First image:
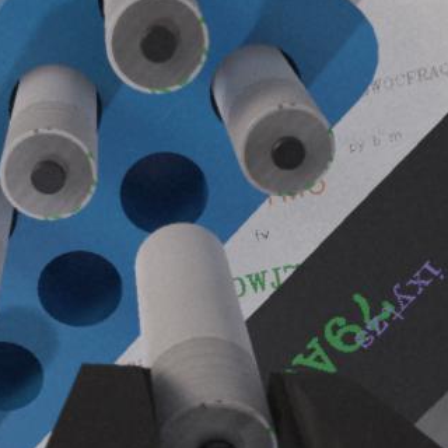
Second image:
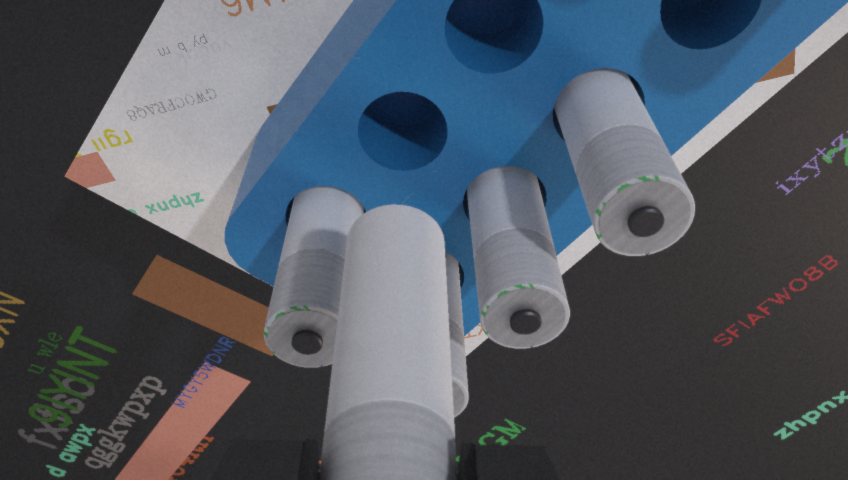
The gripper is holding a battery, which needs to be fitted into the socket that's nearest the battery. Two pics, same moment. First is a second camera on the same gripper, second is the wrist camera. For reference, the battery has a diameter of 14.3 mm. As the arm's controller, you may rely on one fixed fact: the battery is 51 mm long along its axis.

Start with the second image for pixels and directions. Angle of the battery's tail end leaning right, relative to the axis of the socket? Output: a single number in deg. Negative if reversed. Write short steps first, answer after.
Tip at [395, 242]
30 mm back along its center line: [390, 403]
If it were straight, that would be at [390, 403]
The difference has a component of 0.0 px right
At about 8.72 px/mm, that's 0.0 / 8.72 = 0.0 mm
Its tail end leans asin(0.0 / 30) = 0° that way
Answer: 0
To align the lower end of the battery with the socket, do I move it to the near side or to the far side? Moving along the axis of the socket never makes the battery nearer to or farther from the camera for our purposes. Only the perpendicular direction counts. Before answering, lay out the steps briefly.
The second image: tip at [395, 242], socket at [402, 132]
The first image: tip at [181, 264], socket at [164, 194]
Let g be the gap along the axis, d the offset away from the second image's camera, and s the offset to the right in the second image
s ≈ -0.6 mm
In the second image it looks 16.1 mm out along the axis: 0.49 g + 0.87 d = 16.1
In the first image it looks 11.1 mm out along the axis: 0.37 g - 0.9 d - 0.22 s = 11.1
Solving: g = 31.5 mm, d = 0.8 mm
Answer: near side
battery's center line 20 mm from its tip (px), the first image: [192, 326]
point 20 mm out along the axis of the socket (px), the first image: [171, 238]
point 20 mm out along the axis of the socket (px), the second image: [401, 195]
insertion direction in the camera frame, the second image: [-0.01, -0.61, 0.79]
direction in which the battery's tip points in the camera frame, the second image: [-0.01, -0.61, 0.79]
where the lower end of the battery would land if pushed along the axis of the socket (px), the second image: [399, 136]
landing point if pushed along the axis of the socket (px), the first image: [167, 190]
